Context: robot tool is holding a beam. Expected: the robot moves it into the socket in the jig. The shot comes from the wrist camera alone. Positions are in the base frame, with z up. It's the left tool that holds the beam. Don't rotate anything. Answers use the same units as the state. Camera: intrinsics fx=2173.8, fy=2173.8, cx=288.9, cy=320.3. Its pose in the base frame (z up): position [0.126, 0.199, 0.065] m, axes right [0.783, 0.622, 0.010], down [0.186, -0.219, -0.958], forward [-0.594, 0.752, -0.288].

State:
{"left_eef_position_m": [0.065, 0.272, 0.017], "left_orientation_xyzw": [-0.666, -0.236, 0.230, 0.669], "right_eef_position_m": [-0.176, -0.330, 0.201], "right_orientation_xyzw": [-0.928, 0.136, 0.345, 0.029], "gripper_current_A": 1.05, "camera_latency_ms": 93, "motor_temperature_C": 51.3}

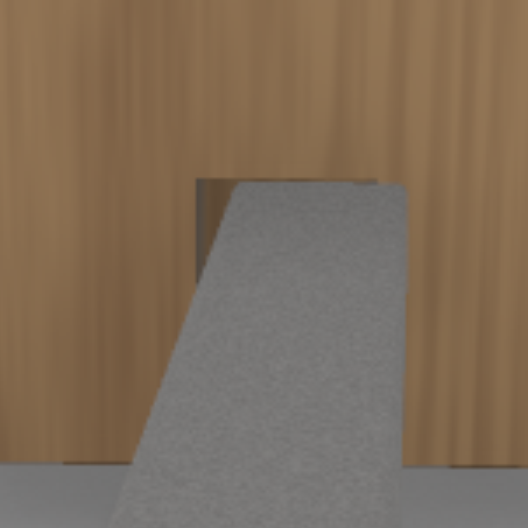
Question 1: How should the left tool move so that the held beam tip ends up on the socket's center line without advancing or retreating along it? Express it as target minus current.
[-0.002, -0.002, -0.001]
